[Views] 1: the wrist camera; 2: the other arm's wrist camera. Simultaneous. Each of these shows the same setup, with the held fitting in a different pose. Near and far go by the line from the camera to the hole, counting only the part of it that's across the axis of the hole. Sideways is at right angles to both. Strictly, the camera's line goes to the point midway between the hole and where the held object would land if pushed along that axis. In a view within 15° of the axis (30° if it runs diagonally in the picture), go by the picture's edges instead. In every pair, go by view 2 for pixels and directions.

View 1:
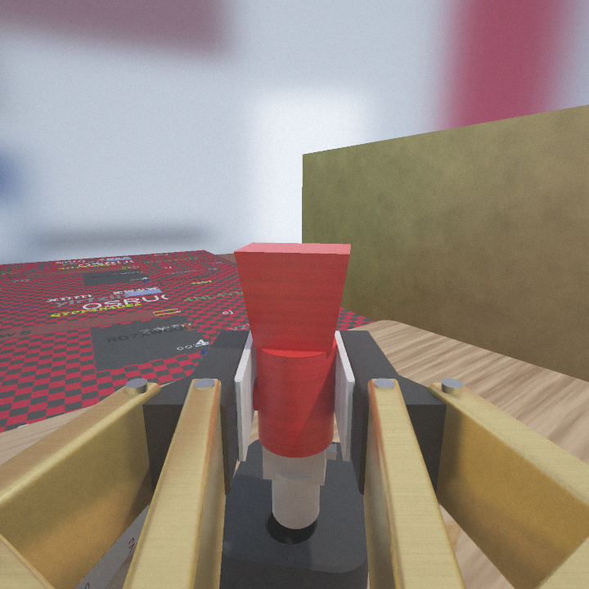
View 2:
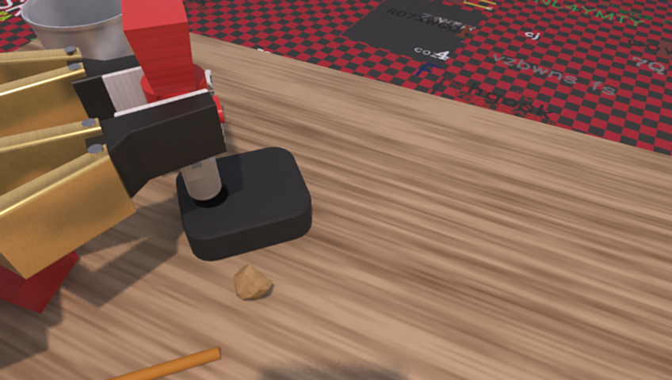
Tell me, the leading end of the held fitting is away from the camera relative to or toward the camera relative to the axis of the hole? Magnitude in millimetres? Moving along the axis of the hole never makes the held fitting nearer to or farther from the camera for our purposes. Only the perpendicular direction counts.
1.9 mm toward
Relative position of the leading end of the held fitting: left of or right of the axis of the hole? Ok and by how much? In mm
1.9 mm left
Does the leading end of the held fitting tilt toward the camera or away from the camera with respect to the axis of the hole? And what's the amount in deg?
0.0 deg
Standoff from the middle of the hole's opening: 6.9 mm

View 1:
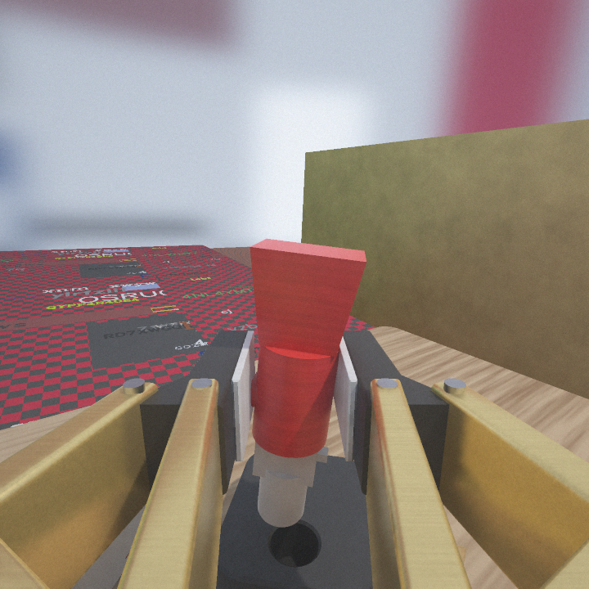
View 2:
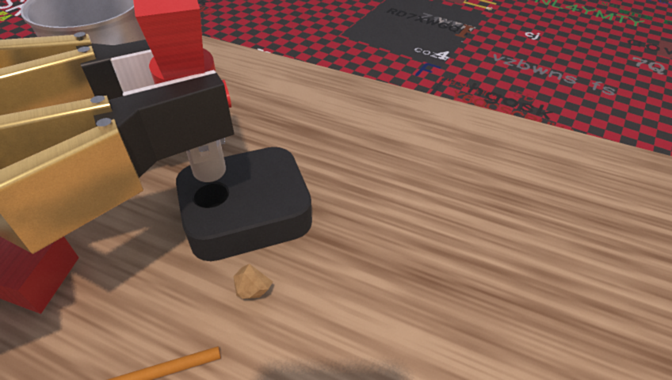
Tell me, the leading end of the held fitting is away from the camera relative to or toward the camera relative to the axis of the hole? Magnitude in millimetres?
5.7 mm away
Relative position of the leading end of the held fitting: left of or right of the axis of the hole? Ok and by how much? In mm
2.5 mm right
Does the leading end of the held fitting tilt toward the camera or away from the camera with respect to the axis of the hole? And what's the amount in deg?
3.6 deg away
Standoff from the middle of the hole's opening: 10.9 mm

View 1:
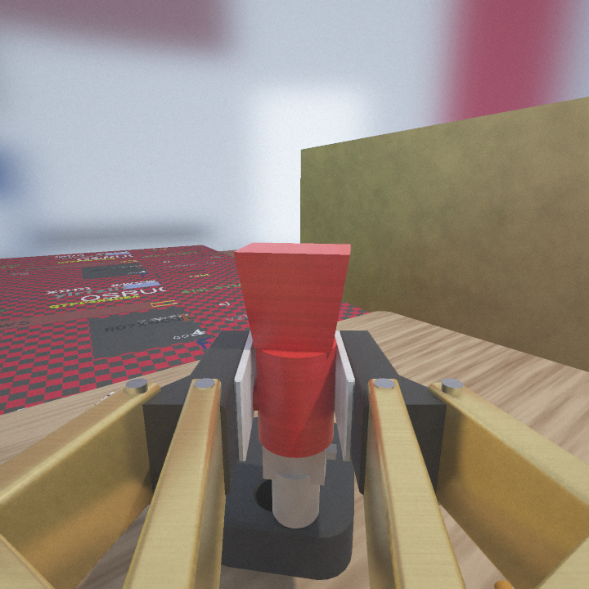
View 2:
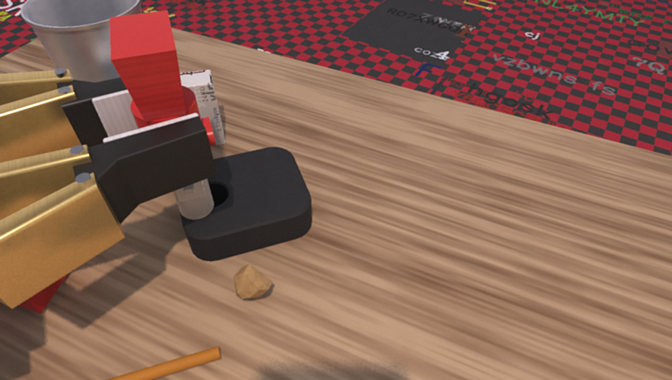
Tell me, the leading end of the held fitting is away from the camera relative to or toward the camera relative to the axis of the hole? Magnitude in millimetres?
7.1 mm toward
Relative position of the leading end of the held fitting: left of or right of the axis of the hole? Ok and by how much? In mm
8.0 mm left
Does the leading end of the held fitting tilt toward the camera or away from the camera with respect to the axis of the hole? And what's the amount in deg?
0.0 deg
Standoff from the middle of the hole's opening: 0.7 mm

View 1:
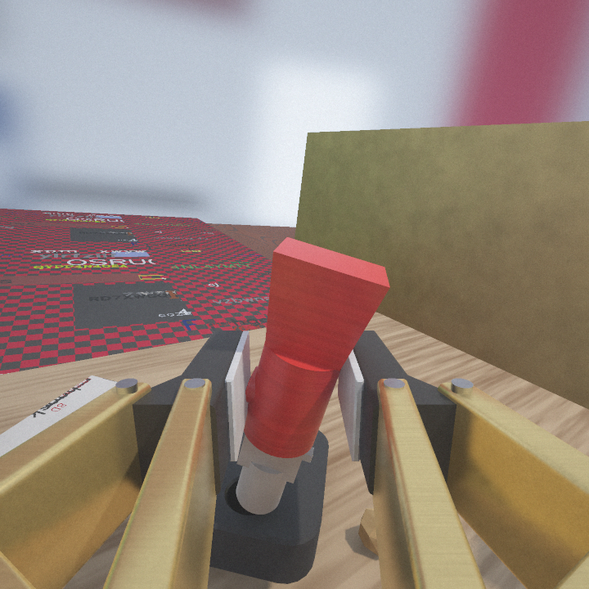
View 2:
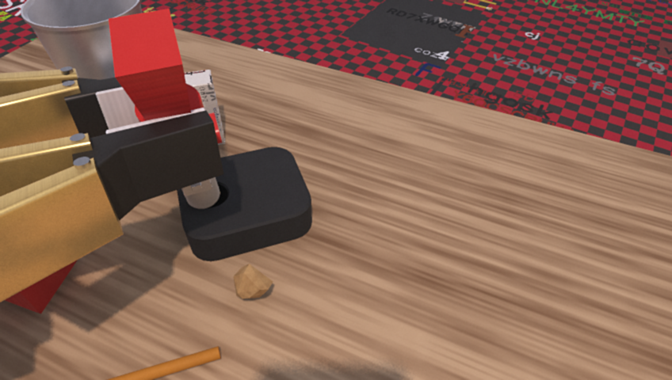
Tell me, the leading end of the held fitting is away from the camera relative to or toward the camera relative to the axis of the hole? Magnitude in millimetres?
3.4 mm toward
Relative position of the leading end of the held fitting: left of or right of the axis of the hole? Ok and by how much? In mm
3.6 mm left
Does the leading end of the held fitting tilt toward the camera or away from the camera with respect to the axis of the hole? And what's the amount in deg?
8.7 deg away
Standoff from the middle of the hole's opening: 3.9 mm

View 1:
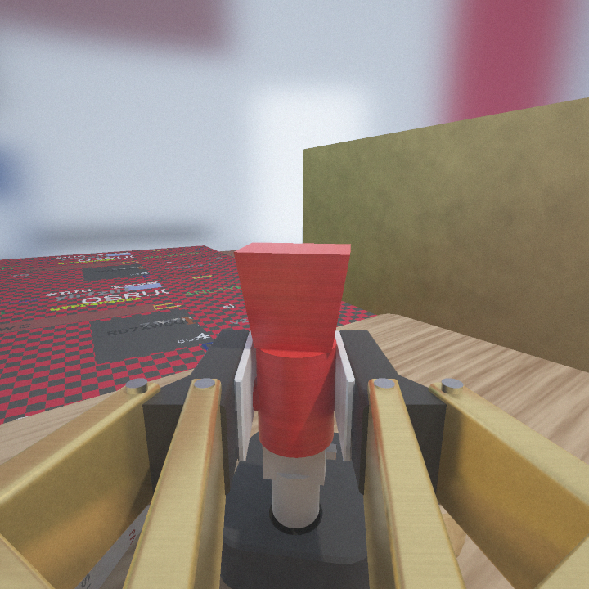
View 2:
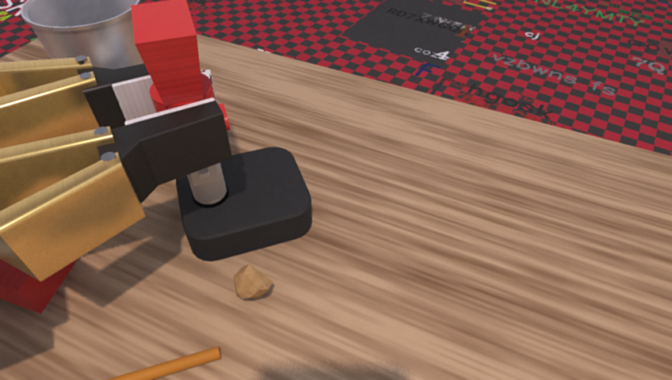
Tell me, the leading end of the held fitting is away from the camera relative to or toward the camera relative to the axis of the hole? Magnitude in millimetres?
0.0 mm
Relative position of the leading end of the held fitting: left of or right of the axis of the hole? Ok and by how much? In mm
0.0 mm
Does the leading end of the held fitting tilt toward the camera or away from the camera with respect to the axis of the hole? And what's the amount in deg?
0.0 deg
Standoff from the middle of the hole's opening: 1.0 mm

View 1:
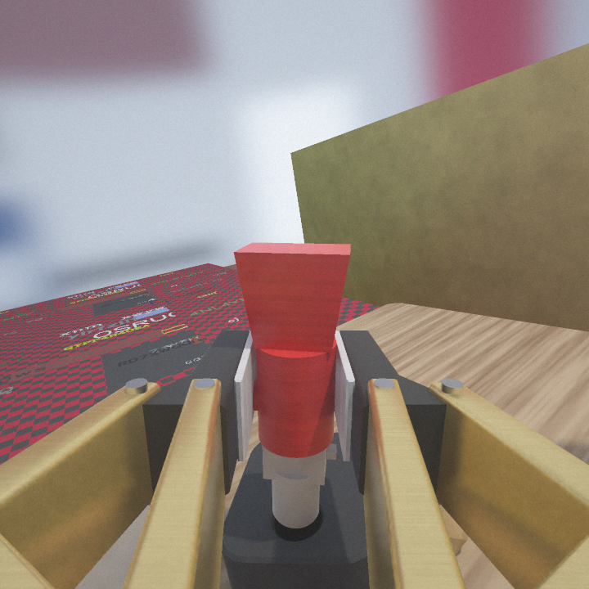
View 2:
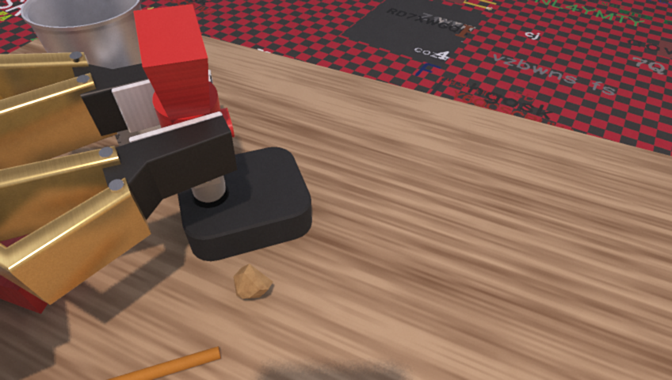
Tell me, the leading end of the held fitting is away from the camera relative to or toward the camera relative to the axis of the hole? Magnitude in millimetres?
0.0 mm
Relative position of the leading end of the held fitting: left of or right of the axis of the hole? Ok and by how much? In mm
0.0 mm
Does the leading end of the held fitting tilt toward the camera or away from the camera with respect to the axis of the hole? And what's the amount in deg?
9.1 deg away
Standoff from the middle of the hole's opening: 3.6 mm
